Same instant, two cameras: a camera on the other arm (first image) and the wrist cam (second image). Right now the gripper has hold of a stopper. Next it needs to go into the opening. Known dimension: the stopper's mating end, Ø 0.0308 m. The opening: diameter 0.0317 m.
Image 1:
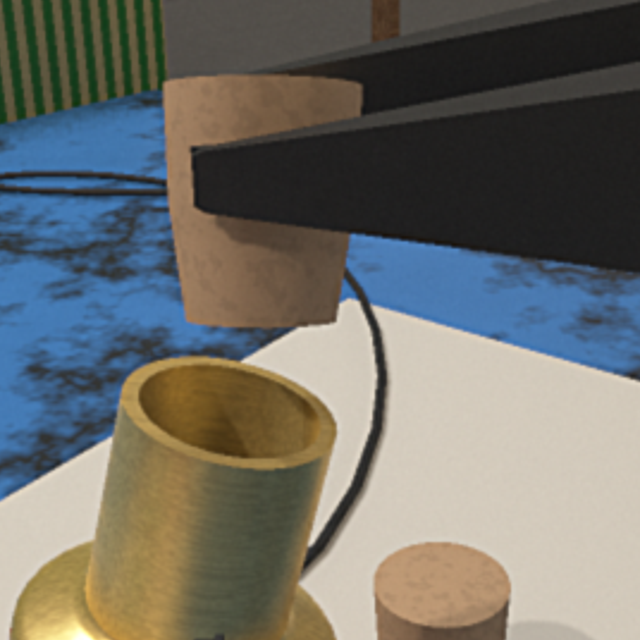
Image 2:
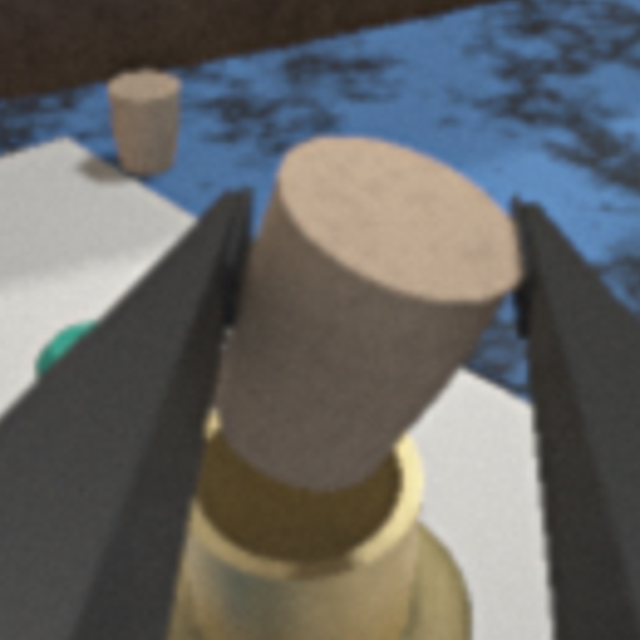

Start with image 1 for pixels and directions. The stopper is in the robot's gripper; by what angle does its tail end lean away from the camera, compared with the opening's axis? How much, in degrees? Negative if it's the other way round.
+18
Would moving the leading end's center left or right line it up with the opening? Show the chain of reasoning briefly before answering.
Leading end at (261, 320), opening at (230, 408)
Gap along the axis ≈ 16.8 mm
Pushed straight in, it lands at (241, 408)
Its miss has a component of 10.6 px right
Scale that way ≈ 5.86 px/mm
Offset = 10.6 / 5.86 = 1.8 mm
Answer: Left
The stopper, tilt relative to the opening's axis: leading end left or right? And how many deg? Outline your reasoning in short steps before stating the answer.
Leading end at (261, 320)
30 mm back along its center line: (262, 139)
If it were straight, that would be at (300, 149)
The difference has a component of 39.6 px left
At about 6.21 px/mm, that's 39.6 / 6.21 = 6.4 mm
Its tail end leans asin(6.4 / 30) = 12° that way, so its leading end points right
Answer: Right, 12°
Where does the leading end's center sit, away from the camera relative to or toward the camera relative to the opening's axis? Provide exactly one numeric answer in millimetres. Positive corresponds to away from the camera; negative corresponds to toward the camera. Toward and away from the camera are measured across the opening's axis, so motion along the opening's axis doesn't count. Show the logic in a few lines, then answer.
Image 1: leading end at (261, 320), opening at (230, 408)
Image 2: leading end at (299, 422), opening at (298, 476)
Let g be the gap along the axis, d the offset away from image 1's camera, and s the offset to the right in image 1
s ≈ 1.8 mm
In image 1 it looks 15.3 mm out along the axis: 0.88 g + 0.47 d = 15.3
In image 2 it looks 0.4 mm across the axis (right is positive): 0.97 d - 0.24 s = 0.4
Solving: g = 16.9 mm, d = 0.9 mm
Answer: +0.9
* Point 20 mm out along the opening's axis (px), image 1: (254, 303)
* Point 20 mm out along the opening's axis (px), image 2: (295, 398)
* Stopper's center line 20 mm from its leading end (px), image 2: (350, 322)
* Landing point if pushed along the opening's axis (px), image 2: (301, 486)
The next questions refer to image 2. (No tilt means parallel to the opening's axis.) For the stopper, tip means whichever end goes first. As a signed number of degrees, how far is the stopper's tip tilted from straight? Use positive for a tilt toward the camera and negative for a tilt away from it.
+8°
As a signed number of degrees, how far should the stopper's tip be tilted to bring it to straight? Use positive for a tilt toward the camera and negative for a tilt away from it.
-8°
